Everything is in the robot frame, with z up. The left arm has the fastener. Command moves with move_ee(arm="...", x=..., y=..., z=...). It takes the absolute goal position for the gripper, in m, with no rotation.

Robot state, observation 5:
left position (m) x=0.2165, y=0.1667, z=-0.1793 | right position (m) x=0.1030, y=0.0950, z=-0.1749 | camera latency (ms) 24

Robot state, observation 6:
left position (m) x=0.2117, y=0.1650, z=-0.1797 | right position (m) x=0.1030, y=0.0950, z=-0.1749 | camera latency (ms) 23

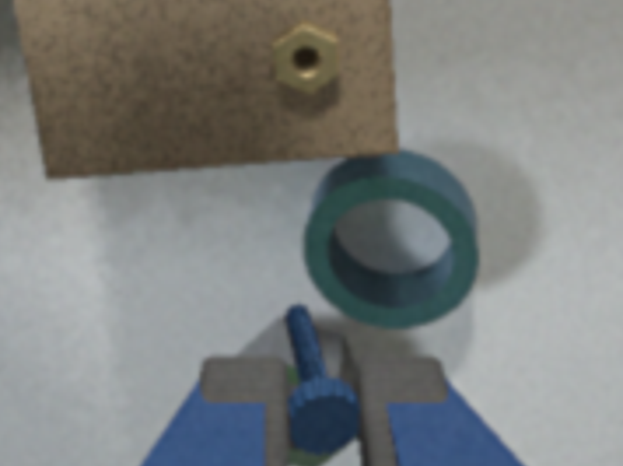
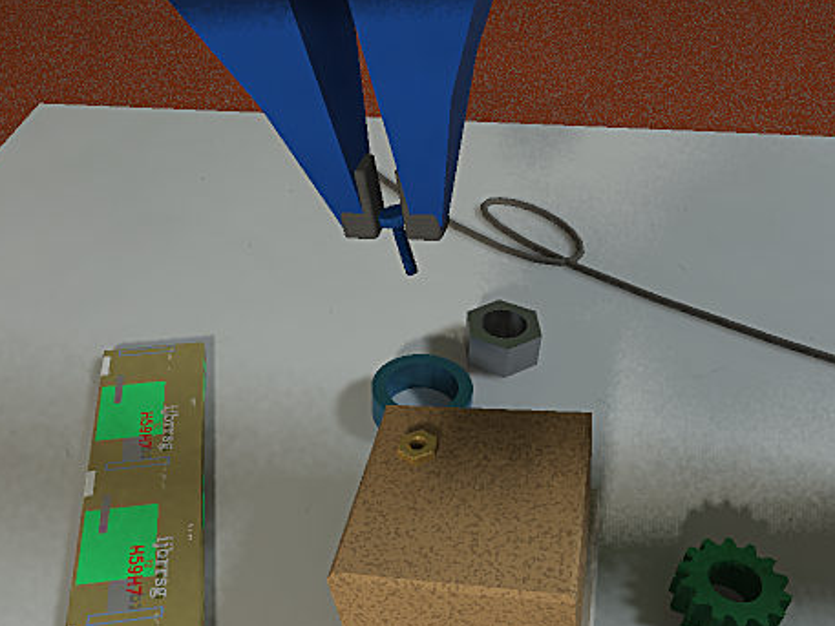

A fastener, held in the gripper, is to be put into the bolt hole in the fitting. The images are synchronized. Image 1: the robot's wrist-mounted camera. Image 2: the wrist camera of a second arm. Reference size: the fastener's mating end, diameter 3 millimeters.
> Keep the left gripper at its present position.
move_ee(arm="left", x=0.2117, y=0.1650, z=-0.1797)

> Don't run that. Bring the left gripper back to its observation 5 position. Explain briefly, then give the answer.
Now at x=0.2117, y=0.1650, z=-0.1797
Move by x=0.0048, y=0.0017, z=0.0004
x: 0.2117 + 0.0048 = 0.2165
y: 0.1650 + 0.0017 = 0.1667
z: -0.1797 + 0.0004 = -0.1793
So: move_ee(arm="left", x=0.2165, y=0.1667, z=-0.1793)
